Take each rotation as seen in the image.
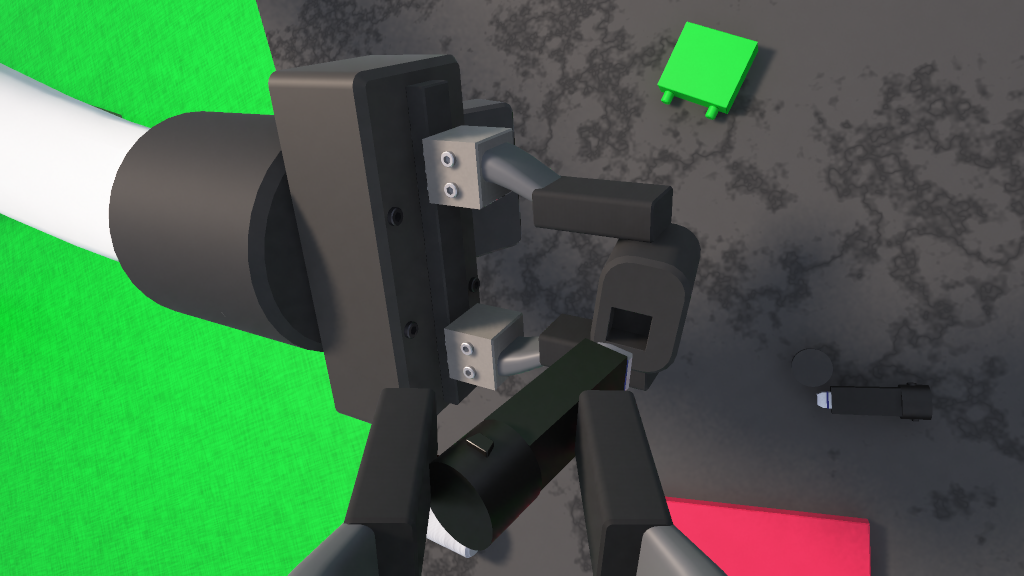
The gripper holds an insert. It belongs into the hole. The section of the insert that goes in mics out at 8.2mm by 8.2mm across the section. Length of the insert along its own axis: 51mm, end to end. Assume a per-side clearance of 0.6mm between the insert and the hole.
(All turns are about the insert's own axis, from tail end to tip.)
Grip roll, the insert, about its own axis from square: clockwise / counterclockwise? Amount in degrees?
counterclockwise, 1.8°
